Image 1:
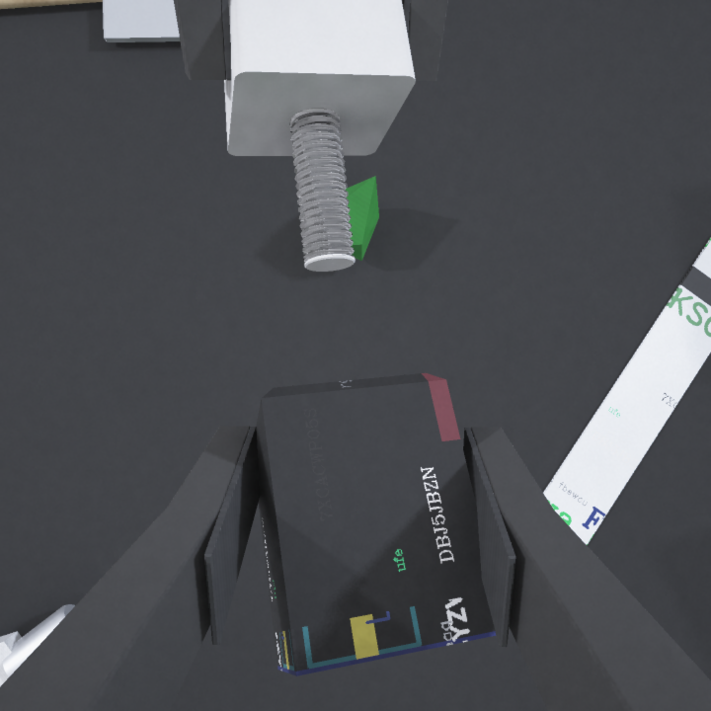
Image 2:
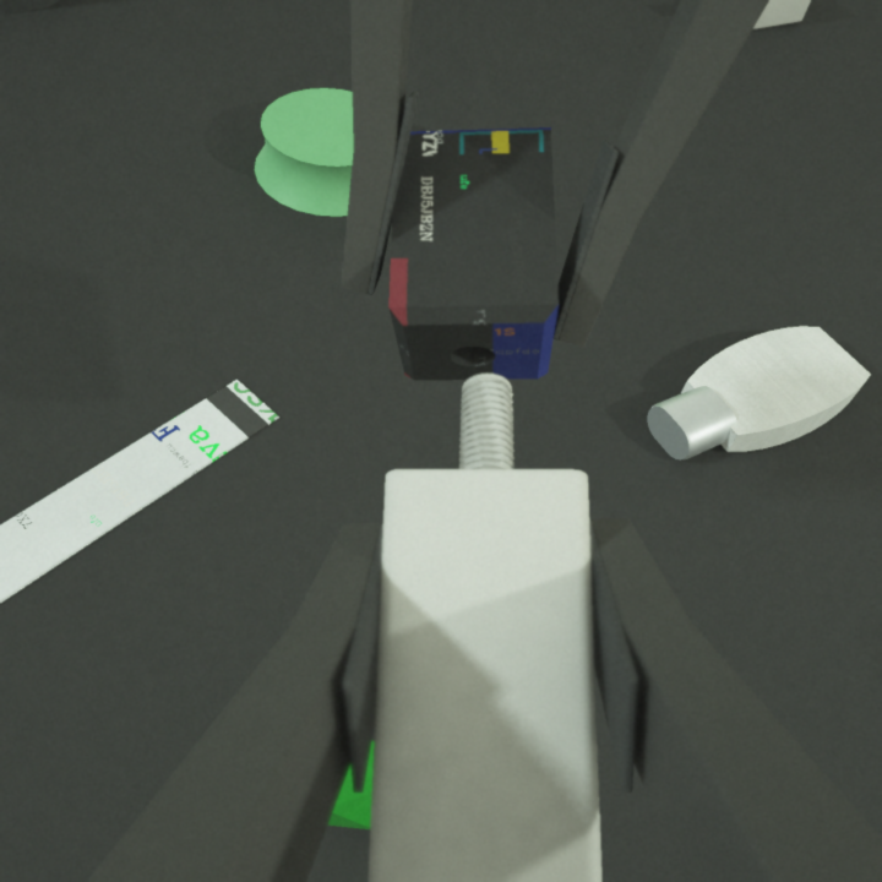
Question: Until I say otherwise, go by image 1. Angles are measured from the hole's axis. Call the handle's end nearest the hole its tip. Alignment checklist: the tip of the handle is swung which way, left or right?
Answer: left
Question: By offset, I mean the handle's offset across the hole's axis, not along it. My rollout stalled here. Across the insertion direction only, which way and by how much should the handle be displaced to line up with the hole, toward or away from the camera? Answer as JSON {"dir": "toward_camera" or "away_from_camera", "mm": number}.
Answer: {"dir": "away_from_camera", "mm": 21}
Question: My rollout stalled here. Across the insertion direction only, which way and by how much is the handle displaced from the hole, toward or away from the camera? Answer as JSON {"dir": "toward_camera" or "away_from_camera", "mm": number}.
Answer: {"dir": "toward_camera", "mm": 21}
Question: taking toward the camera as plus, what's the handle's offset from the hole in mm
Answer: +21 mm
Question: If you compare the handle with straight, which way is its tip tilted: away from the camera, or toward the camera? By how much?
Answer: Away from the camera, 14.5 degrees
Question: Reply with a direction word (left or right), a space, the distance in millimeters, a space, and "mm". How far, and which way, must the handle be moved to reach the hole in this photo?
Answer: left 2 mm
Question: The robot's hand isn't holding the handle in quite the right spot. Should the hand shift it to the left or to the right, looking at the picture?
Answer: It should shift it to the left.
